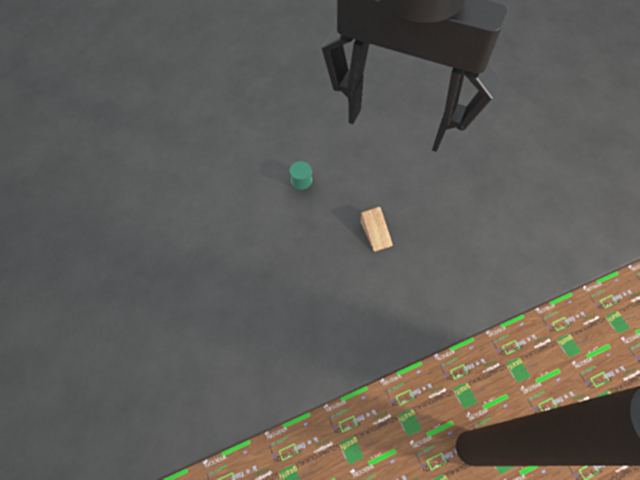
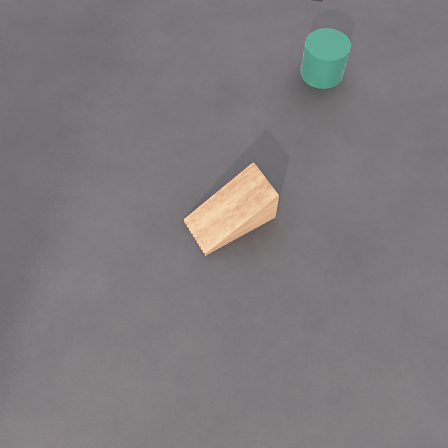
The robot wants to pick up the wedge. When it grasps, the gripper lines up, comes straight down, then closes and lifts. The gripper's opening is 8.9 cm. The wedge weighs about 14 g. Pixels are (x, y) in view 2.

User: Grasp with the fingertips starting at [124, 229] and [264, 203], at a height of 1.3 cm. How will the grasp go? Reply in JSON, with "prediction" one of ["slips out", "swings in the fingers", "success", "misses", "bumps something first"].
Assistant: {"prediction": "bumps something first"}
